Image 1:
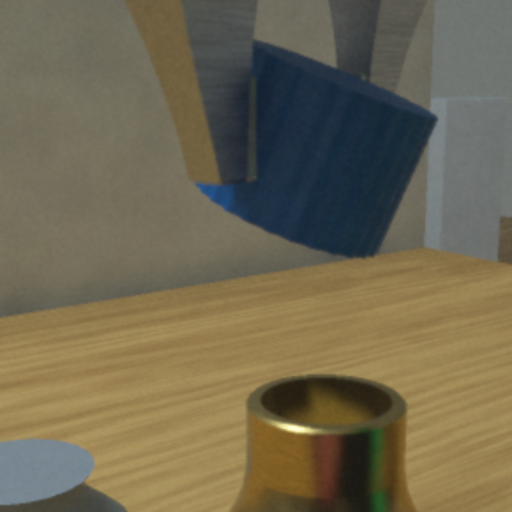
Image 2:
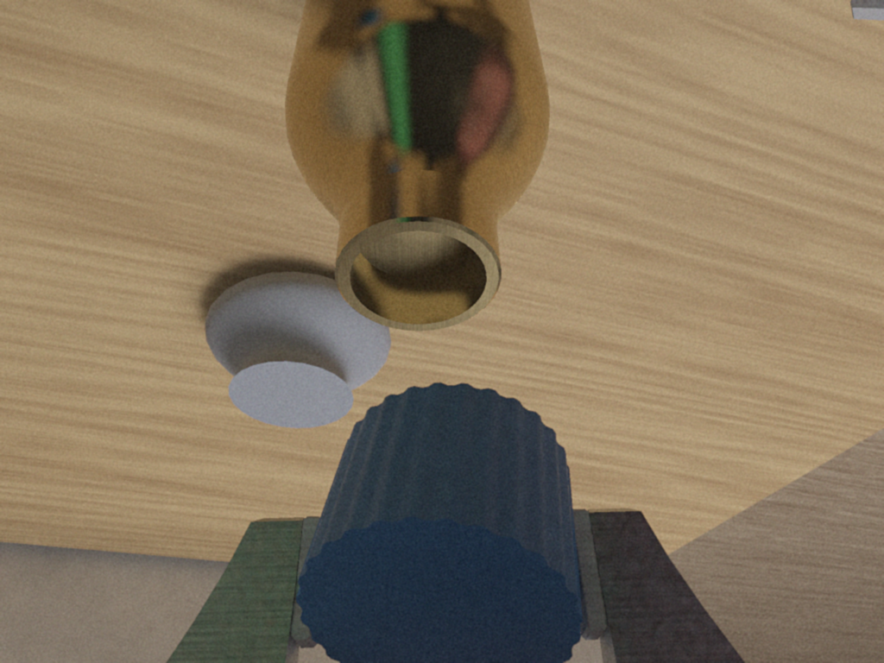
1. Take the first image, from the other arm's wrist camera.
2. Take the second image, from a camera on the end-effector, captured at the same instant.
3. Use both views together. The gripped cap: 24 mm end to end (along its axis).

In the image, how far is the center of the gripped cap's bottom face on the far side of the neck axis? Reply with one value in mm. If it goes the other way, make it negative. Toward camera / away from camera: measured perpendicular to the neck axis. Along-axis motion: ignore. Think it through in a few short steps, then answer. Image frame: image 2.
Image 2: leading end at x=455, y=474, neck at x=418, y=281
Image 1: leading end at x=286, y=213, neck at x=326, y=399
Let g be the gap along the axis, d the offset away from image 2's camera, and s the offset to the right in image 2
s ≈ 5.2 mm
In image 2 it looks 28.1 mm out along the axis: 0.74 g + 0.68 d - 0.02 s = 28.1
In image 1 it looks -7.1 mm across the axis (right is positive): -0.87 d - 0.49 s = -7.1
Solving: g = 33.3 mm, d = 5.2 mm
Final answer: 5.2
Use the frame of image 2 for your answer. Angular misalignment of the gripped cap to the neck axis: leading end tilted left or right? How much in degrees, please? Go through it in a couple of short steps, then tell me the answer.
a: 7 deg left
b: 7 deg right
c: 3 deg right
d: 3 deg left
Leading end at x=455, y=474
20 mm back along its center line: x=440, y=590
If it were straight, that would be at x=460, y=619
The difference has a component of 20.3 px left
At about 8.08 px/mm, that's 20.3 / 8.08 = 2.5 mm
Its rear end leans asin(2.5 / 20) = 7° that way, so its leading end points right
Final answer: b
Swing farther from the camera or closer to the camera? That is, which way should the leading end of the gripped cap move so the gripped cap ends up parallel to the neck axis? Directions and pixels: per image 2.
Closer
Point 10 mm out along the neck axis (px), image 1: x=327, y=345
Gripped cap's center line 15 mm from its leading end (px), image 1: x=321, y=130
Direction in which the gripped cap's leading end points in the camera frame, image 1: [-0.37, 0.88, 0.30]
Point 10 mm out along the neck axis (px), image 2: x=418, y=327
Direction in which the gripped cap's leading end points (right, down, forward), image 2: [0.11, -0.51, 0.85]
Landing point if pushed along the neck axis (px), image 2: x=448, y=301
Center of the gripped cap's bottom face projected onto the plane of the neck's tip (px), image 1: x=285, y=402
